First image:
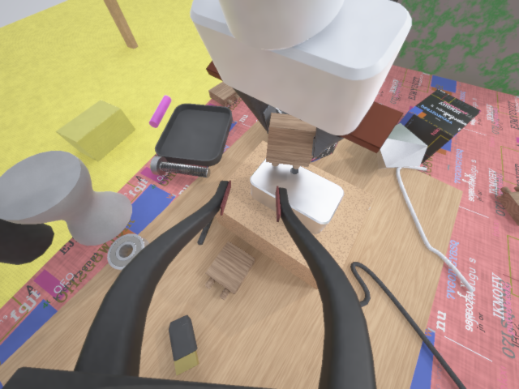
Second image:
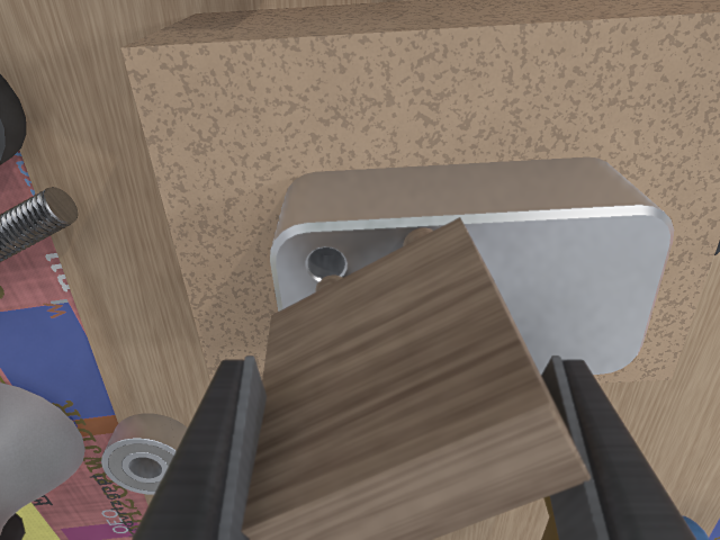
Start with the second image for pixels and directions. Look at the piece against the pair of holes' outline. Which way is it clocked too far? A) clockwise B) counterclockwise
B
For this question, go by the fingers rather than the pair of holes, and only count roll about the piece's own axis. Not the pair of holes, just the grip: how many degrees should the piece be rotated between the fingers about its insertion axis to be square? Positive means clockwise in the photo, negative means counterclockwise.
30.1°
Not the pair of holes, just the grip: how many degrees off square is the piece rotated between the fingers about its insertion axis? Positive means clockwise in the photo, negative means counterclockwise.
-30.1°
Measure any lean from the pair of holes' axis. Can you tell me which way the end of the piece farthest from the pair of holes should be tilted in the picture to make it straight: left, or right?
Left
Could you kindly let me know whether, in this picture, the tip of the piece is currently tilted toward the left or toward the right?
The tip is tilted toward the left.
